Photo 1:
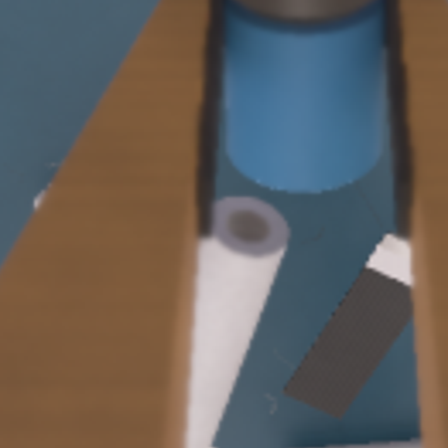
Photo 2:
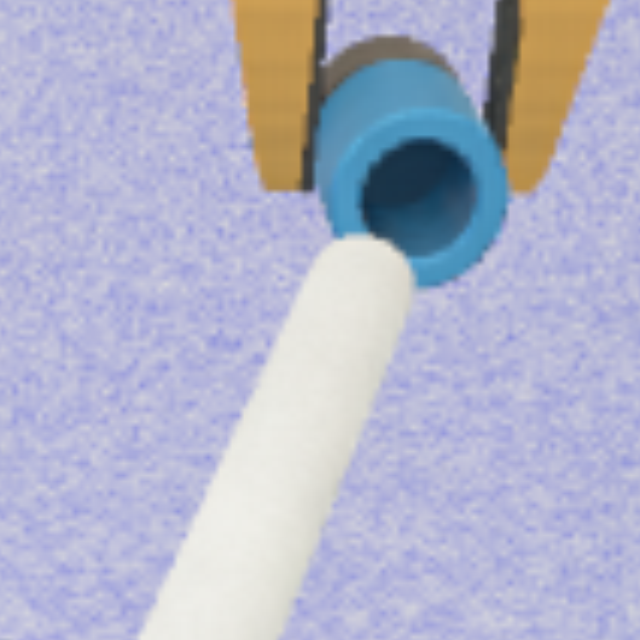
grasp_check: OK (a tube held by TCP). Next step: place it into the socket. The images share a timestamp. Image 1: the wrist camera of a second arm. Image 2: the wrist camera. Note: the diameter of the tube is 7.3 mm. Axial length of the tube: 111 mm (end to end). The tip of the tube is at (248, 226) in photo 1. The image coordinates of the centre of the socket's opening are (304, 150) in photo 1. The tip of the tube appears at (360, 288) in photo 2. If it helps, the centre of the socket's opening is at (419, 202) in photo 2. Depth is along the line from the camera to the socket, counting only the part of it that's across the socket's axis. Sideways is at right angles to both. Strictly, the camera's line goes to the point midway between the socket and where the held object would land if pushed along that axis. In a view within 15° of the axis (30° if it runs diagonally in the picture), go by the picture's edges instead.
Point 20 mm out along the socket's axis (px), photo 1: (304, 338)
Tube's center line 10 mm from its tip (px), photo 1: (221, 302)
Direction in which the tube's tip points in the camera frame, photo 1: [0.26, -0.76, -0.60]
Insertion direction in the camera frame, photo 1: [0.00, -0.86, -0.51]
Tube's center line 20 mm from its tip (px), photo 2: (305, 418)
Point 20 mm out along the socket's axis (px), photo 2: (456, 286)
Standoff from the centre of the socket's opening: 10.0 mm
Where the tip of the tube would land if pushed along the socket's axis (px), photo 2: (345, 246)
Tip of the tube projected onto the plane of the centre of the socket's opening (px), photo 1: (246, 129)

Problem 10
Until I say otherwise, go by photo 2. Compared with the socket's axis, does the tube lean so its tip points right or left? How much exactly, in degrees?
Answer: 17.1 degrees right

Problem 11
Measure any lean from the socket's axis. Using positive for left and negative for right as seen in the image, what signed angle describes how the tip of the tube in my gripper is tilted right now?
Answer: -17.1°

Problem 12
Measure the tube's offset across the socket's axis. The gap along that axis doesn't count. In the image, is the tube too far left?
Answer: Yes

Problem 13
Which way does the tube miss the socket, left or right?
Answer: left
